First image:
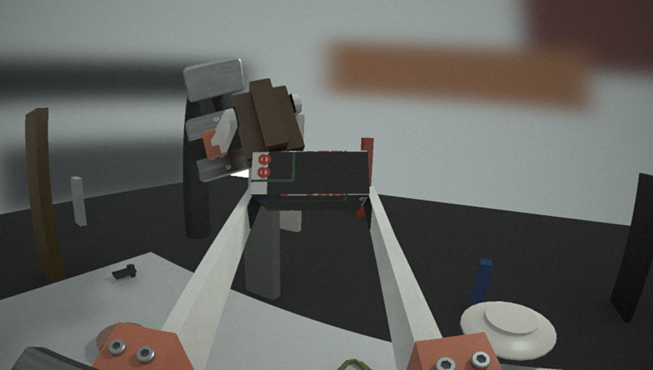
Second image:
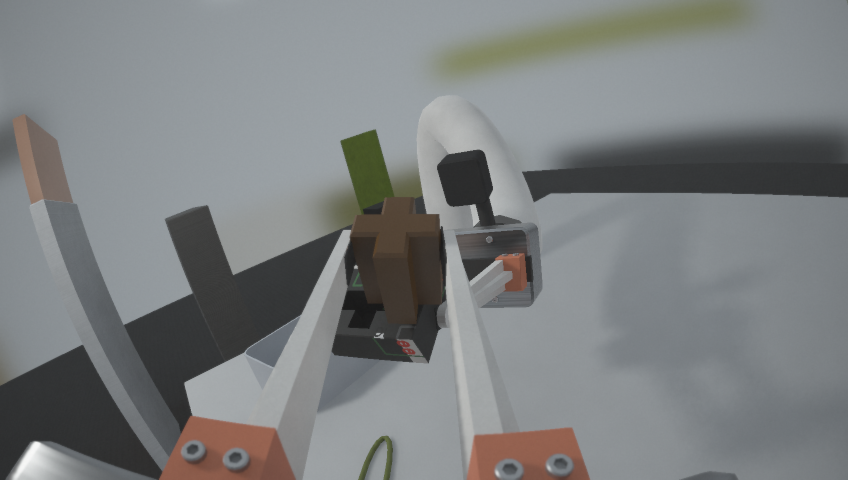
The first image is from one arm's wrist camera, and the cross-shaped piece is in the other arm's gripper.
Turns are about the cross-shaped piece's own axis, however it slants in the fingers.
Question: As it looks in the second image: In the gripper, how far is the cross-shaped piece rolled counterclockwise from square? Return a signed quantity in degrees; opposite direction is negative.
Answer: -4
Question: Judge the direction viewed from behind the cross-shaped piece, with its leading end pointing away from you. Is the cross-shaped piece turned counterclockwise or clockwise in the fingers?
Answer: clockwise
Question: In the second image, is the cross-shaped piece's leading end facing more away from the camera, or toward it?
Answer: away
